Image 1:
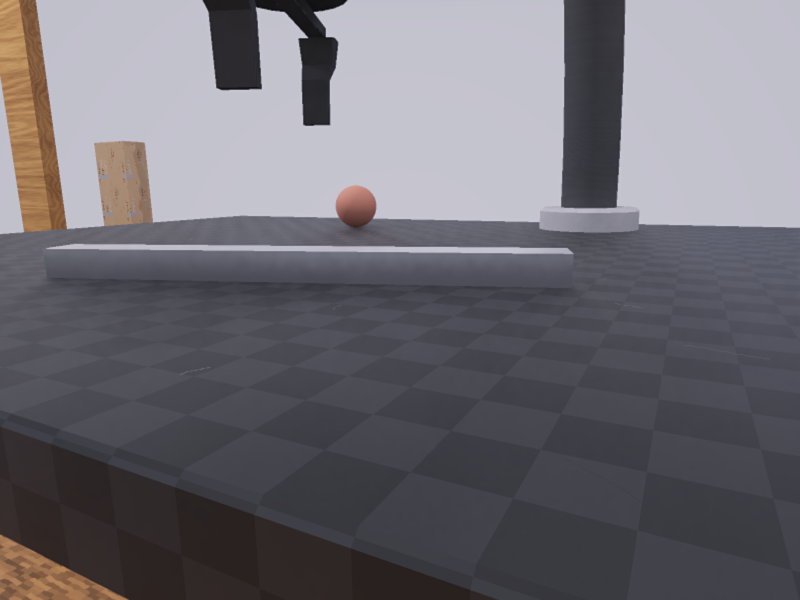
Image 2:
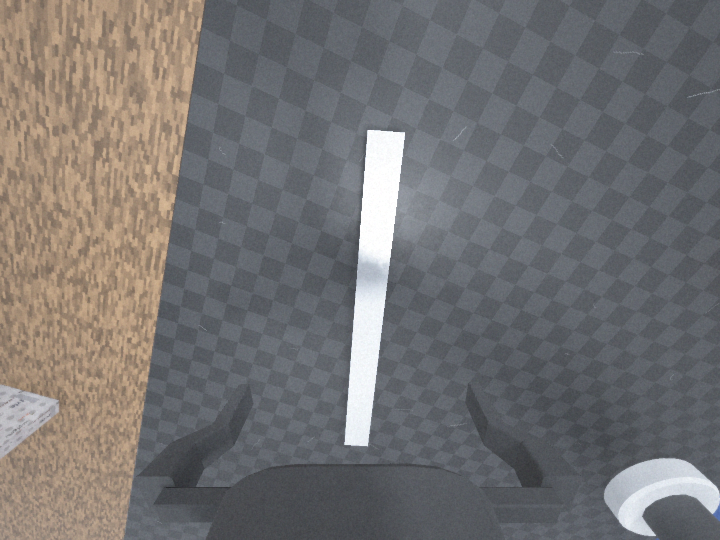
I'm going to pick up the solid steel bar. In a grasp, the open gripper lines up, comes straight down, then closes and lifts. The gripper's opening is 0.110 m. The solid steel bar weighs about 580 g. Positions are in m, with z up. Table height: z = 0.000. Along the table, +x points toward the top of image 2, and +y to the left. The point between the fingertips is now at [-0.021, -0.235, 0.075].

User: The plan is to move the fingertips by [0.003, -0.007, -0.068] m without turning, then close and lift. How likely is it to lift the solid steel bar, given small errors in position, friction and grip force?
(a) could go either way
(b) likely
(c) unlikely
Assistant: b

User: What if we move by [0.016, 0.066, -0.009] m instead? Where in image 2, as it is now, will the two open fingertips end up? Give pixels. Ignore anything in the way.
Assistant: [129, 356] and [338, 354]

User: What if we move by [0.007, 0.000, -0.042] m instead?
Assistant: [274, 335] and [444, 333]

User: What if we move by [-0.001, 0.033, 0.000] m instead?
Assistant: [187, 394] and [400, 393]
